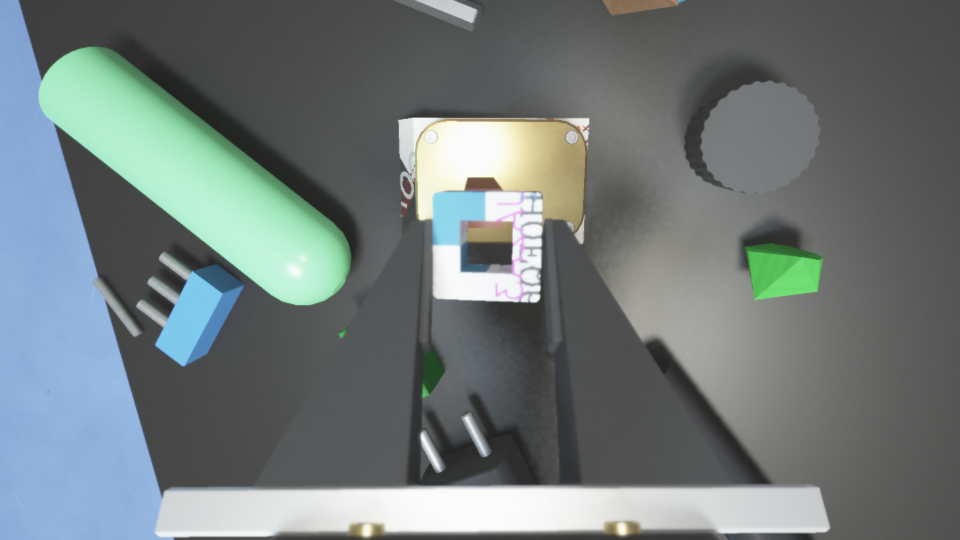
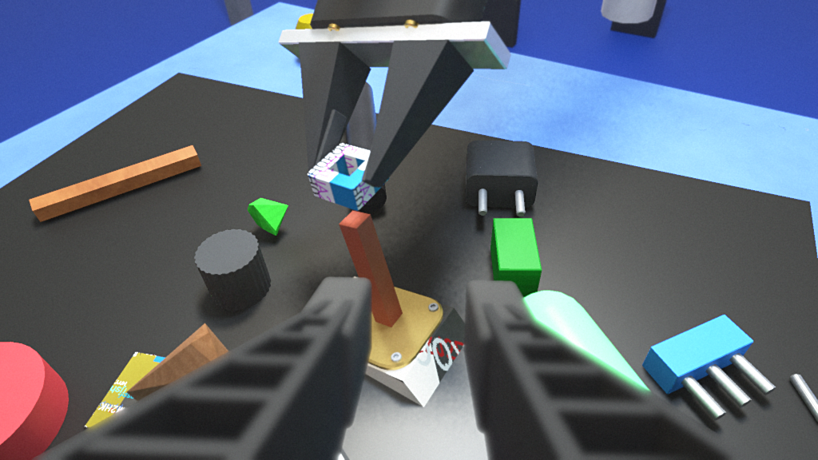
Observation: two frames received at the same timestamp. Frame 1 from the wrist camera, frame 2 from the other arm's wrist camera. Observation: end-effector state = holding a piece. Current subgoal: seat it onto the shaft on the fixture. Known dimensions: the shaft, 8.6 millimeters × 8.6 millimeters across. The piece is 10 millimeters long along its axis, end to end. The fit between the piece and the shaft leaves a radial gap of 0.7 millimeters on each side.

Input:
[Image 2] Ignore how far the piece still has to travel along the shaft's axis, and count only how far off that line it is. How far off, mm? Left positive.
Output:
-3.0 mm
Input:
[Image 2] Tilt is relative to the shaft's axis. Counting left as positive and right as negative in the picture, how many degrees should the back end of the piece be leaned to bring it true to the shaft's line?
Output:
4°
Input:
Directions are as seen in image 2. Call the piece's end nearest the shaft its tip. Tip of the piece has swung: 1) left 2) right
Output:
1
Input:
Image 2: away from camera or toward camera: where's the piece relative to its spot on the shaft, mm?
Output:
away from camera, 4.8 mm
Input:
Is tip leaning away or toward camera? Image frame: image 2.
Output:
away
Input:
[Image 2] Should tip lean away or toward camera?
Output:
toward
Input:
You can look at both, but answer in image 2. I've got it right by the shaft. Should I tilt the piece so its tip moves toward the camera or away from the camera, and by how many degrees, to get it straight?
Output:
Tip toward the camera, 8°
